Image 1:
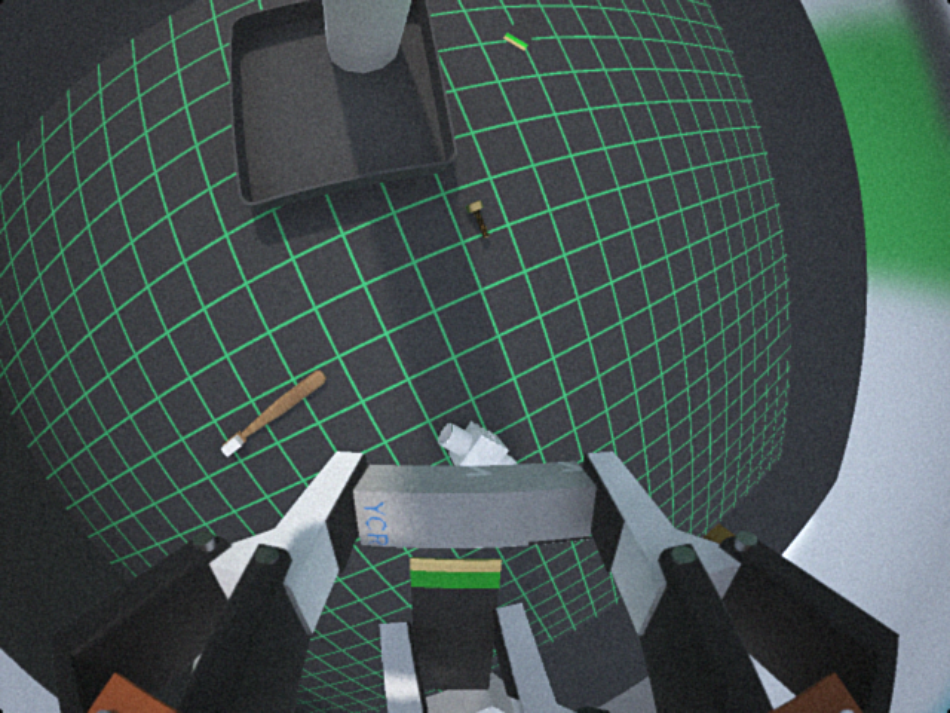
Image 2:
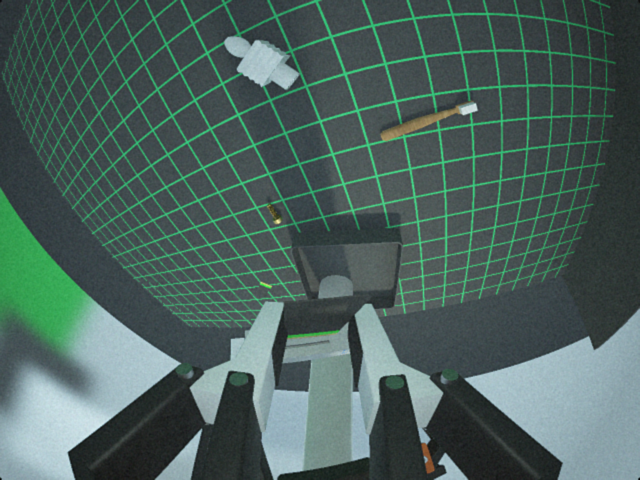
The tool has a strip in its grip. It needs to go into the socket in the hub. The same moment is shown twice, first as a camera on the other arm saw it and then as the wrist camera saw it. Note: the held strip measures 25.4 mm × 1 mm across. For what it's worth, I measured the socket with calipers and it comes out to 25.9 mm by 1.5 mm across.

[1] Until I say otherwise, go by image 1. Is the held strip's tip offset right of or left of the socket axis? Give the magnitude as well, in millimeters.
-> Left, 3.1 mm
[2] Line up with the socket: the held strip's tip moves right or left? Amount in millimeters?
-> Right, 3.1 mm
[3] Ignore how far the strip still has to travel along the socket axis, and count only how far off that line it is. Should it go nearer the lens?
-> Yes
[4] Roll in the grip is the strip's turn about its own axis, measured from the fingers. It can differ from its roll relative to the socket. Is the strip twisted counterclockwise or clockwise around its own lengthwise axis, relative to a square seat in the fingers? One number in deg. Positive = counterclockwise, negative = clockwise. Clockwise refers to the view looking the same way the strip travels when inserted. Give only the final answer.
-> +9
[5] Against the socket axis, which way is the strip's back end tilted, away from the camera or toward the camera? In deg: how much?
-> Toward, 5 degrees
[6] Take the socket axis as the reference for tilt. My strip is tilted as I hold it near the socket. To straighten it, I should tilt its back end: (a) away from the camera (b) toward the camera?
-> a
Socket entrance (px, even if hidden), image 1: (466, 535)
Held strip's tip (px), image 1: (455, 559)
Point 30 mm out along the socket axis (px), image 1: (468, 613)
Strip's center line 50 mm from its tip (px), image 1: (453, 673)
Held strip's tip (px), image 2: (311, 336)
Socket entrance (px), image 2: (305, 344)
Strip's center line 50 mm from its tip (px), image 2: (325, 308)
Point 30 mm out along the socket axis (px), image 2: (305, 328)
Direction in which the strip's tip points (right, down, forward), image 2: [-0.12, 0.53, 0.84]
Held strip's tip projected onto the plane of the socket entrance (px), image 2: (310, 340)
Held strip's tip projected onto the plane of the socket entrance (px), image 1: (455, 532)
